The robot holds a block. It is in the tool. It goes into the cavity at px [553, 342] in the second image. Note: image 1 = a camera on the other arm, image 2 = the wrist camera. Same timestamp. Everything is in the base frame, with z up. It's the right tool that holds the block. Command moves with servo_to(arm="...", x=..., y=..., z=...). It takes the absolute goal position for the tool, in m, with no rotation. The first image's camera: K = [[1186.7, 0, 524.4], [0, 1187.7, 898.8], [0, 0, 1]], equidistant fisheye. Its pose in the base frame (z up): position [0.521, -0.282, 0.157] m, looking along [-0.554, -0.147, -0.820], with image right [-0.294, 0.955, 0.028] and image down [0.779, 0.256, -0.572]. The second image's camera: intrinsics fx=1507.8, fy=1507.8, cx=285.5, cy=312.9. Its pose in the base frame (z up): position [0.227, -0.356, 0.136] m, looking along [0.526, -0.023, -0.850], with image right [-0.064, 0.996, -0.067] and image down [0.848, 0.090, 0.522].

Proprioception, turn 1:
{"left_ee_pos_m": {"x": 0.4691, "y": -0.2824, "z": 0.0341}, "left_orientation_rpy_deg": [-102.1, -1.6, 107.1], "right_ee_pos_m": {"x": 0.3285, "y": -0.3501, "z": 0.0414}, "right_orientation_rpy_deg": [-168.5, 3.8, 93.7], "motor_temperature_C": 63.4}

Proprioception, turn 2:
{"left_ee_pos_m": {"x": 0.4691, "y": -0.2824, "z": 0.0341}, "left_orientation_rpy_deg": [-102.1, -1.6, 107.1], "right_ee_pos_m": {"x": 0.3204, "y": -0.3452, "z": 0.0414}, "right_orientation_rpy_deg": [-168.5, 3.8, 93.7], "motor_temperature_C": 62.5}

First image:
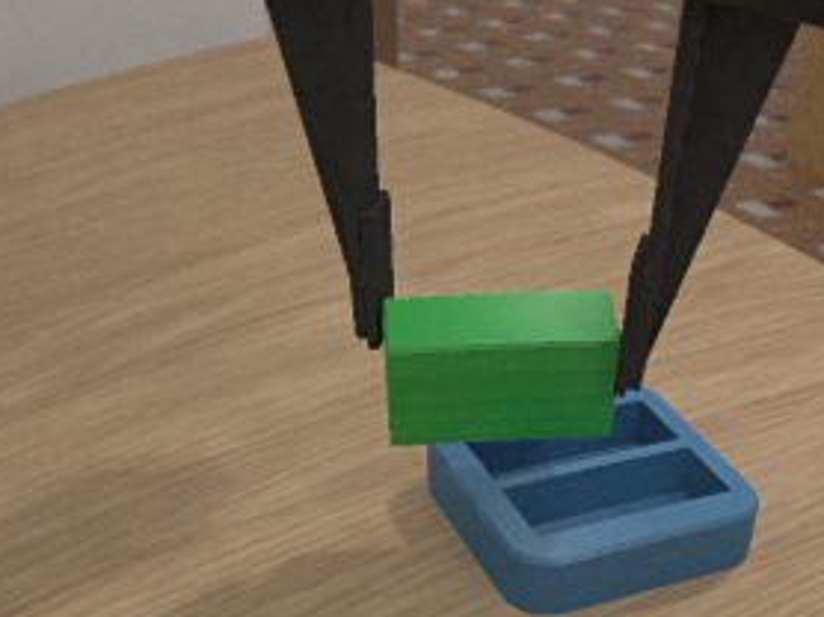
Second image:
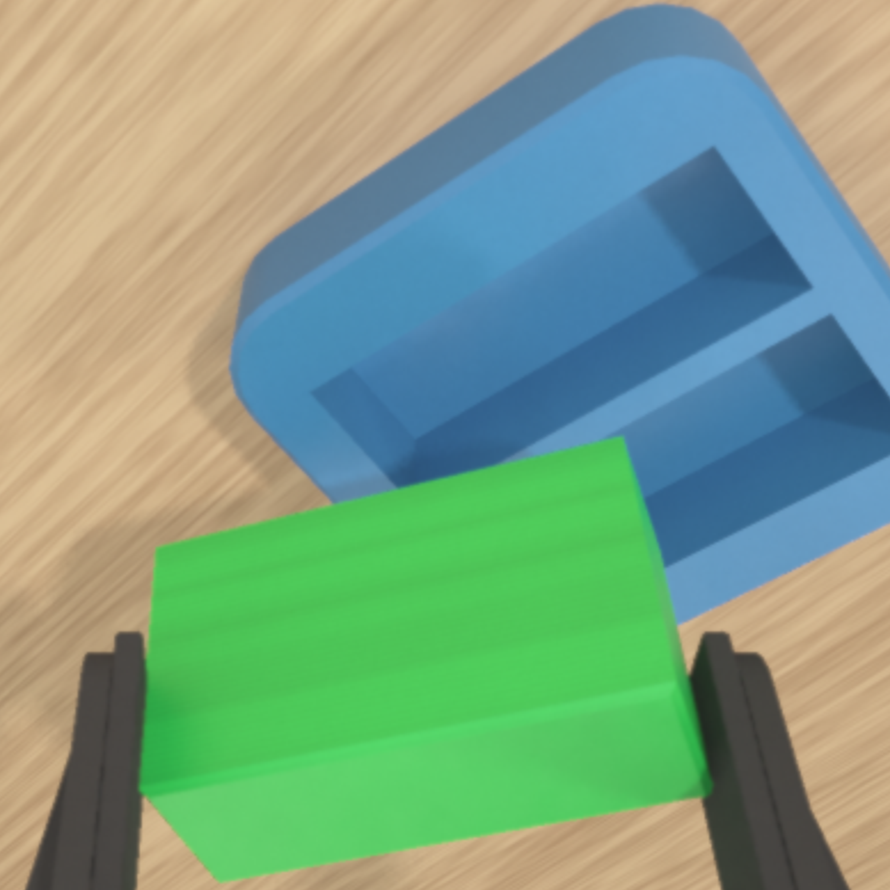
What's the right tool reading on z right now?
0.0414
